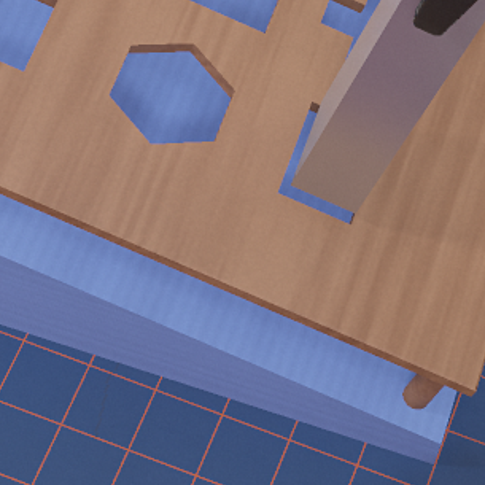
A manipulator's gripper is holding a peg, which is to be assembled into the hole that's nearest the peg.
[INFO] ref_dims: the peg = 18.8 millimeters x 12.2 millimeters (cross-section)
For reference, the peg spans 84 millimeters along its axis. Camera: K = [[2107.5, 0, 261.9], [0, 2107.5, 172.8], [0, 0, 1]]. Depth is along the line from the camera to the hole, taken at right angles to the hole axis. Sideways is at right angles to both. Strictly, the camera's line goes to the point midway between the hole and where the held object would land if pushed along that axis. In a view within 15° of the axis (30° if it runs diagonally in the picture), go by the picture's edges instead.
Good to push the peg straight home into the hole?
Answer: Yes. It's lined up and straight, so push it straight in.
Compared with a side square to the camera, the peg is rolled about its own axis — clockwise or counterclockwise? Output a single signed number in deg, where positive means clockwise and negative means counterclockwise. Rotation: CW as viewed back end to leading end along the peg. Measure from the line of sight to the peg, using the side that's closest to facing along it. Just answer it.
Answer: -10
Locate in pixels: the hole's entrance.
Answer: (331, 162)
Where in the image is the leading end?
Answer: (338, 156)
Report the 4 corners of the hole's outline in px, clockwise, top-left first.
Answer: (312, 101), (383, 132), (351, 224), (277, 192)
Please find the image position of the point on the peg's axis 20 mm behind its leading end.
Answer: (374, 98)
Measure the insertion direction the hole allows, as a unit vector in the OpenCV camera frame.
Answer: [-0.27, 0.47, 0.84]
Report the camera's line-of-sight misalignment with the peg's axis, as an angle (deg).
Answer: 35°
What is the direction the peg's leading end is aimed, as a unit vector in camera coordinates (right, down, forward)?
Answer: [-0.27, 0.47, 0.84]
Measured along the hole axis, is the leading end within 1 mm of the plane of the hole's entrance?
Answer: No
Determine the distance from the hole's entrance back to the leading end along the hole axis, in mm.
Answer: 2.9 mm
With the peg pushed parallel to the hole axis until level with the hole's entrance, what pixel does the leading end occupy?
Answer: (333, 164)
